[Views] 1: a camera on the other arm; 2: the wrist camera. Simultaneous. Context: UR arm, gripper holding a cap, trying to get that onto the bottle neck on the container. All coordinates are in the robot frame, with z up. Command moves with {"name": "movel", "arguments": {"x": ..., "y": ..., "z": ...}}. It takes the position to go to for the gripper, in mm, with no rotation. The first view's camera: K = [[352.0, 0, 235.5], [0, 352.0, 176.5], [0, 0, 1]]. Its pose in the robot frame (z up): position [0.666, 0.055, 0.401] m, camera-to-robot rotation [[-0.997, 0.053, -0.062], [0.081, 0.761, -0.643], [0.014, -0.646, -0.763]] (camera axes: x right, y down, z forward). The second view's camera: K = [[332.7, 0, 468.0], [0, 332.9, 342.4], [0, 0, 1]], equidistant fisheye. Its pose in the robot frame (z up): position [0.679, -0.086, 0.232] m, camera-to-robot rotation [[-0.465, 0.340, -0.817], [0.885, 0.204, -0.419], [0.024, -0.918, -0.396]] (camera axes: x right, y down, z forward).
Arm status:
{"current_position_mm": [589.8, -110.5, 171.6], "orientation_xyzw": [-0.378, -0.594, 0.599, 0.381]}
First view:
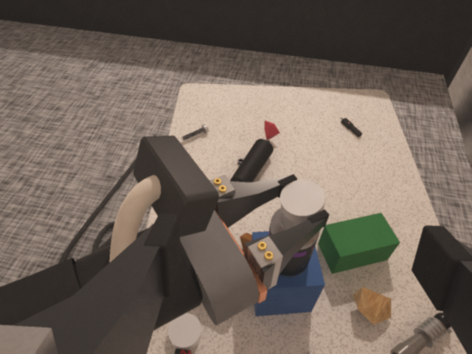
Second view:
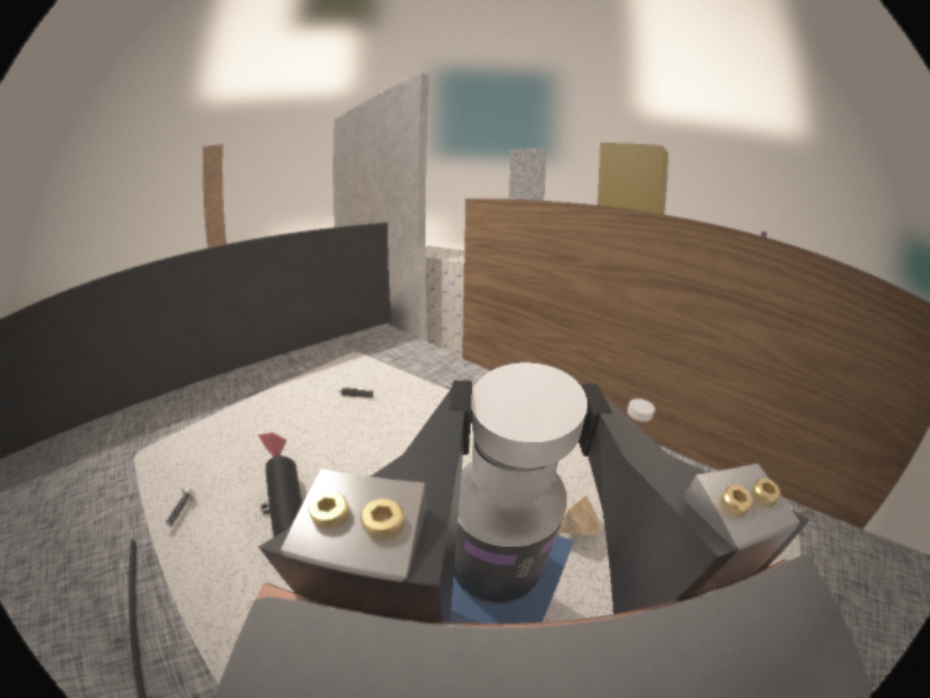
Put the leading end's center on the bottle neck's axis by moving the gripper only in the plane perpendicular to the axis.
{"name": "movel", "arguments": {"x": 590.7, "y": -112.5, "z": 171.6}}
